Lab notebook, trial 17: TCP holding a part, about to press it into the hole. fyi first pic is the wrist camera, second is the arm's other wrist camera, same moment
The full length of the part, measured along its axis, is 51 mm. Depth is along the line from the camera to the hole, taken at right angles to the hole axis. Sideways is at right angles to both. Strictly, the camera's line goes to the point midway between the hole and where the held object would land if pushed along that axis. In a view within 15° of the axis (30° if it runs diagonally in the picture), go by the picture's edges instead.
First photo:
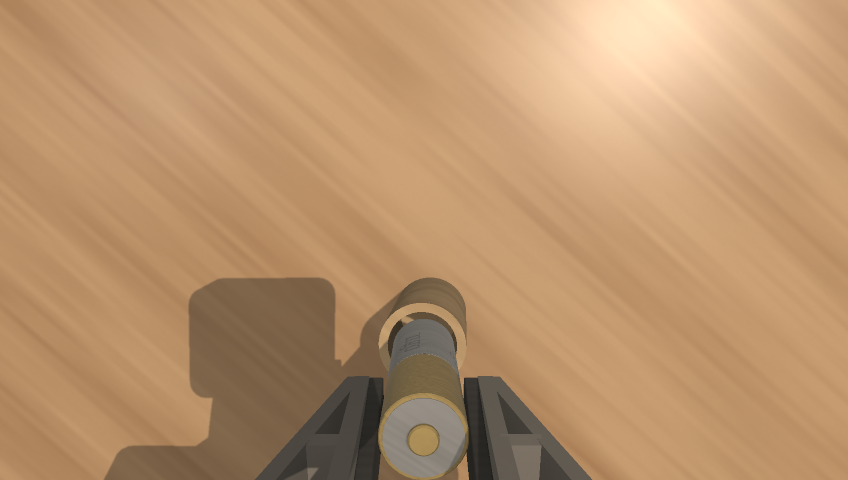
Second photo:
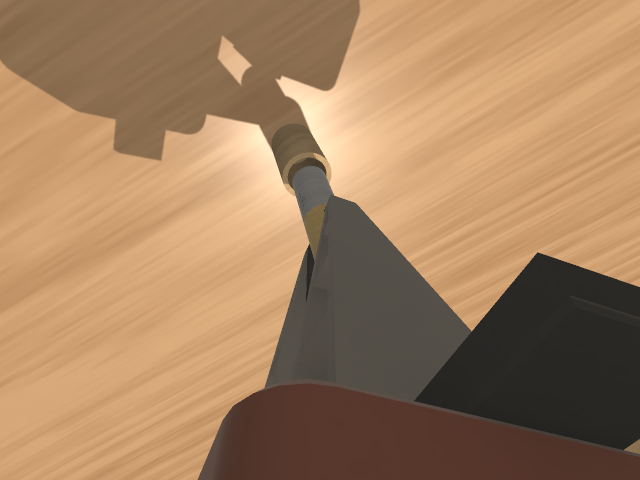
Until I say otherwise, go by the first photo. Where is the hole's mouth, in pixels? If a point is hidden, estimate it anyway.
[422, 346]
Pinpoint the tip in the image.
[423, 348]
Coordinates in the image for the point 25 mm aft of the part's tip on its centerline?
[423, 384]
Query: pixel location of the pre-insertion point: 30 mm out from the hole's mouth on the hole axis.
[411, 389]
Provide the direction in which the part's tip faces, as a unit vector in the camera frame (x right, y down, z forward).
[0.00, -0.12, 0.99]
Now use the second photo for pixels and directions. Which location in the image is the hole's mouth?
[307, 176]
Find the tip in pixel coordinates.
[309, 180]
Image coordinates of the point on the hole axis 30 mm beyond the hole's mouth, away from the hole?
[323, 212]
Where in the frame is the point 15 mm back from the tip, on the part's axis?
[316, 200]
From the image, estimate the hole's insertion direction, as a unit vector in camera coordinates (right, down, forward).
[-0.22, -0.56, 0.80]
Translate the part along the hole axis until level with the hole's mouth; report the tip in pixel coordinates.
[307, 177]
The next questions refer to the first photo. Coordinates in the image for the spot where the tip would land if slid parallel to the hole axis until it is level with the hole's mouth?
[424, 344]
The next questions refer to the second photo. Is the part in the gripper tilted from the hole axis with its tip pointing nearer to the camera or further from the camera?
nearer
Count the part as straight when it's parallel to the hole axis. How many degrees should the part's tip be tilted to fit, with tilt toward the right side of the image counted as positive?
-3°
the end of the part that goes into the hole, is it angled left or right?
right
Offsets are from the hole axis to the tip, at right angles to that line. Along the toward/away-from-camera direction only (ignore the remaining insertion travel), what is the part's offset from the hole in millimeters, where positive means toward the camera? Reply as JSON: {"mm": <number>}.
{"mm": -1}
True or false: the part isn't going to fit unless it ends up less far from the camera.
True
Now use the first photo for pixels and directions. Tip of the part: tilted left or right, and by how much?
Left by 4°
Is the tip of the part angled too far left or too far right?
Too far left
